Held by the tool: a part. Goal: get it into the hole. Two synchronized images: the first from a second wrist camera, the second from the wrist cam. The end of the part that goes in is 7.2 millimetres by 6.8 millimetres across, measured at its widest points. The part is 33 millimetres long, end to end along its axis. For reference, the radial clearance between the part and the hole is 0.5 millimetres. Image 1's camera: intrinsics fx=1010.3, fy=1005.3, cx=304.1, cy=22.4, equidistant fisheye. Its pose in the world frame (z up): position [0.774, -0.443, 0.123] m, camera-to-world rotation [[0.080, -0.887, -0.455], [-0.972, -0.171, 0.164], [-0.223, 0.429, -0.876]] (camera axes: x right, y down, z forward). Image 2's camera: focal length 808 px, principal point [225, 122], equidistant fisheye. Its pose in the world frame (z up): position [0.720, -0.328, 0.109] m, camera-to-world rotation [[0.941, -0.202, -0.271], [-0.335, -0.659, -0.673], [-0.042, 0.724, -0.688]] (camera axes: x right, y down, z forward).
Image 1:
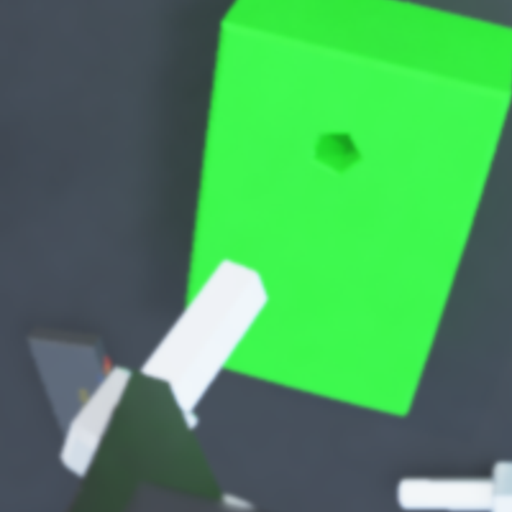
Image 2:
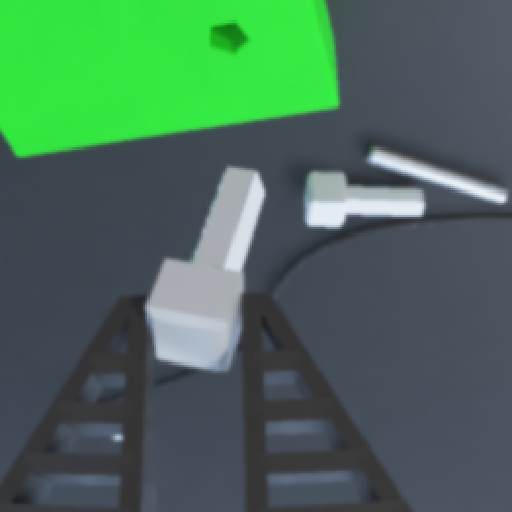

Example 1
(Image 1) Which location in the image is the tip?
[241, 281]

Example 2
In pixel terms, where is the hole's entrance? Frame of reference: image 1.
[335, 152]

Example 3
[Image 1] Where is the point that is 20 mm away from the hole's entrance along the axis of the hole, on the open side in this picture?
[308, 224]

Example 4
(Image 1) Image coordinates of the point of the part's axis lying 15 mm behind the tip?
[182, 364]

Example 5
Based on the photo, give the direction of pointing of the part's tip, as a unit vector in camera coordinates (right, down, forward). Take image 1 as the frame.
[0.43, -0.50, 0.75]

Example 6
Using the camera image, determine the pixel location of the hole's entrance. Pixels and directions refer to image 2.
[226, 38]

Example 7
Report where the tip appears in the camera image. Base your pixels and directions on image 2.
[242, 182]

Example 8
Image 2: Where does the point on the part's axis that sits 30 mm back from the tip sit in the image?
[191, 330]

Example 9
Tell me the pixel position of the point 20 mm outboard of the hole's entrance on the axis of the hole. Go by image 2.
[222, 110]

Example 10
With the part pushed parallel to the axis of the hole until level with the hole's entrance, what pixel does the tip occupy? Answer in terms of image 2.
[248, 14]

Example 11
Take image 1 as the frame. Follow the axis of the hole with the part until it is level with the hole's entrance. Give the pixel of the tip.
[312, 117]

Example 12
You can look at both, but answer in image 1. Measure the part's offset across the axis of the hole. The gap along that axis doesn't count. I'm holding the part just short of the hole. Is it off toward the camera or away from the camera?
It's off toward the camera.

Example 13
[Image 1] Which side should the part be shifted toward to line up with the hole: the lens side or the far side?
the far side

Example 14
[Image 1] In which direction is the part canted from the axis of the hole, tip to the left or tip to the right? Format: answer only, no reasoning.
Right

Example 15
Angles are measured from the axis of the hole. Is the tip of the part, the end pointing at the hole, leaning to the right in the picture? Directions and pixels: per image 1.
Yes

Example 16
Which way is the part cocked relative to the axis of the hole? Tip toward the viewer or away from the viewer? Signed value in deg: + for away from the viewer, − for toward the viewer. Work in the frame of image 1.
-10.3

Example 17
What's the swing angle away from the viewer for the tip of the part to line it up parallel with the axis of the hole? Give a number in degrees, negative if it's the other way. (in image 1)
+10.3

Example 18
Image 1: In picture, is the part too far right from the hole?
No

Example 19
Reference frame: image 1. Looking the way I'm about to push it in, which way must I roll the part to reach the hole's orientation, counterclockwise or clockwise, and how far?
Counterclockwise, 13.5°.

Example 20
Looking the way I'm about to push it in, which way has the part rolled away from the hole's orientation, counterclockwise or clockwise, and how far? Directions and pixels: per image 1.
Clockwise, 13.5°.

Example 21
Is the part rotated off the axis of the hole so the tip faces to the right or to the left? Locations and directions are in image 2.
Right
